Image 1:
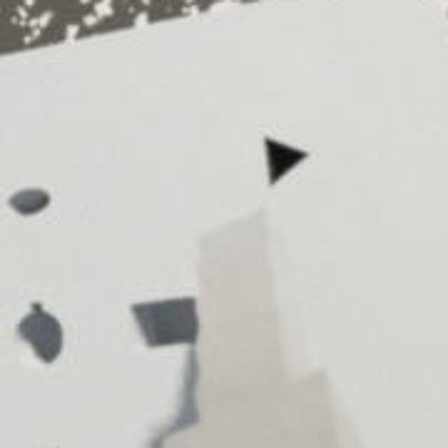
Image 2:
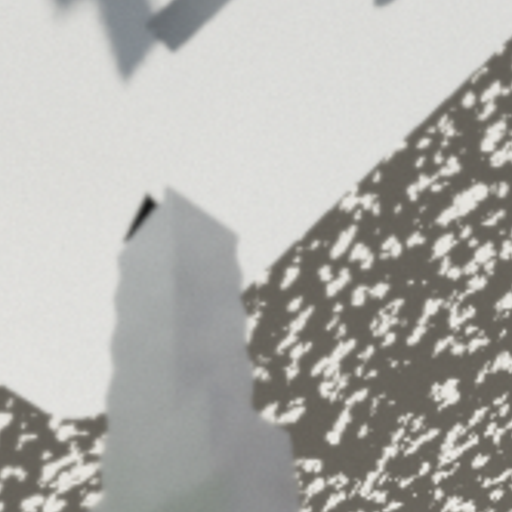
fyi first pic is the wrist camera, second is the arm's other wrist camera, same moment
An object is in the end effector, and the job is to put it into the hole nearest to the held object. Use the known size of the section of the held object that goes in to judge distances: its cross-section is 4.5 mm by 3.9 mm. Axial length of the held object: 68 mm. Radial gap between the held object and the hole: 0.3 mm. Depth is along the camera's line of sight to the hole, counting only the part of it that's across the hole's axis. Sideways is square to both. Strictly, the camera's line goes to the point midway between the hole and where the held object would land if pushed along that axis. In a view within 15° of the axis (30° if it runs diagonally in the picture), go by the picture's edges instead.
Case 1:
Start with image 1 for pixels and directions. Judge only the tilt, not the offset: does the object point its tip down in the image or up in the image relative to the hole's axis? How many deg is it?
20 deg up
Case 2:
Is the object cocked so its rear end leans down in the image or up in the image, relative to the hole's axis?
Down
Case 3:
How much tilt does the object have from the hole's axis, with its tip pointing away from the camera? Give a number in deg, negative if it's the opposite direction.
29
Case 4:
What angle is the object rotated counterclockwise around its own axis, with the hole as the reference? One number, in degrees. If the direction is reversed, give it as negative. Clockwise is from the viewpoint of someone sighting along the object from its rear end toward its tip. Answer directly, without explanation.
15
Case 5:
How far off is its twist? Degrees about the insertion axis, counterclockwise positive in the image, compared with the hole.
+15
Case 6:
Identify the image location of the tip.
[242, 220]
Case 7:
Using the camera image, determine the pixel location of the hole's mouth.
[281, 159]
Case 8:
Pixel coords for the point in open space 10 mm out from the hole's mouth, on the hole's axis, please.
[254, 146]
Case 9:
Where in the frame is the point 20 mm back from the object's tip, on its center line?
[251, 316]
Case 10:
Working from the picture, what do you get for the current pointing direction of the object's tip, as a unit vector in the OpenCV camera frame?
[0.00, -0.29, 0.96]
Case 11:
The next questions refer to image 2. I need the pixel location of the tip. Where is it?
[177, 208]
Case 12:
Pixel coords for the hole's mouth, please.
[148, 218]
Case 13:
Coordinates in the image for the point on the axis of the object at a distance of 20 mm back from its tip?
[178, 329]
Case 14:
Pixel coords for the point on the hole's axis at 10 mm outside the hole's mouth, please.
[205, 288]
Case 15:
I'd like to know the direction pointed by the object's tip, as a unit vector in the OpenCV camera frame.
[0.00, -0.29, 0.96]
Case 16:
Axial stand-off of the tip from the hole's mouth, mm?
7 mm
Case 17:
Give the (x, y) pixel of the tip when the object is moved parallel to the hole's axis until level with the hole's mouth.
[136, 160]
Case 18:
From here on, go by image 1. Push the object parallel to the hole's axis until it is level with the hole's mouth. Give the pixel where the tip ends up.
[262, 225]
